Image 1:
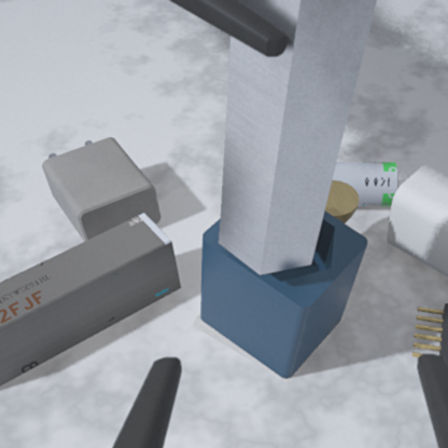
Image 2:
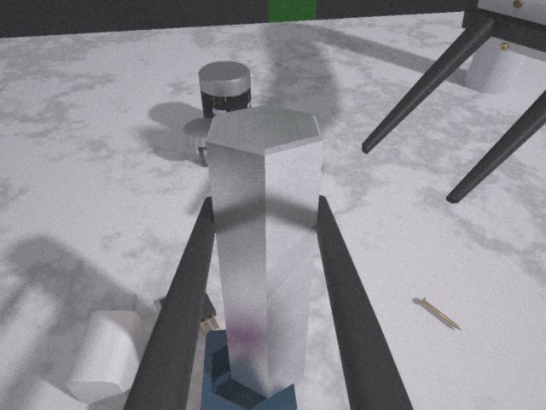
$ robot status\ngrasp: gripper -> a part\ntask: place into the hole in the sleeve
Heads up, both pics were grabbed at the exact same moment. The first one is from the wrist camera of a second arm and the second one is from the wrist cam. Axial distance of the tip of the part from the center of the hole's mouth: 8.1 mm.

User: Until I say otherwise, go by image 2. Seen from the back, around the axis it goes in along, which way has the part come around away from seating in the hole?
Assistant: Clockwise
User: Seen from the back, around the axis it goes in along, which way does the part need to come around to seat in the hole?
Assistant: Counterclockwise
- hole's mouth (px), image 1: (287, 238)
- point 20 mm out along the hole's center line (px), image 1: (294, 199)
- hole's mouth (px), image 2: (247, 368)
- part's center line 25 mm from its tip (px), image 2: (267, 325)
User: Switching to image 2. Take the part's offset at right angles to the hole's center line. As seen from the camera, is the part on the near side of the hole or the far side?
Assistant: near
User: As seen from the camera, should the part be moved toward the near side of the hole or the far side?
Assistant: far
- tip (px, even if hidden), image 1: (269, 236)
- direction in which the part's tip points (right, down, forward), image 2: [0.00, 0.83, 0.56]
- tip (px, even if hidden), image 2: (267, 360)
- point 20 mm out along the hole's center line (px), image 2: (245, 342)
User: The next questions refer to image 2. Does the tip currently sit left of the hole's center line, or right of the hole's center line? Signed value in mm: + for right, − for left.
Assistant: +9.5
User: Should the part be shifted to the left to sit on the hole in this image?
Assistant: Yes
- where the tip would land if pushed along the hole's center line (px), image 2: (267, 370)
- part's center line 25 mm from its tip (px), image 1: (278, 182)
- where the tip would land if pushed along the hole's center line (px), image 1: (267, 251)
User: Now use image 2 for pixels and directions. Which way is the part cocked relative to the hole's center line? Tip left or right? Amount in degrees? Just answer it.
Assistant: 0 degrees
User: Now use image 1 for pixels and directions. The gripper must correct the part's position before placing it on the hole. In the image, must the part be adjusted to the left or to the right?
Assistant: To the right
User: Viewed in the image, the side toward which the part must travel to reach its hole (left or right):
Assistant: Right
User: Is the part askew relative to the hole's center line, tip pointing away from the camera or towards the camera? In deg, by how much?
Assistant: 0 degrees
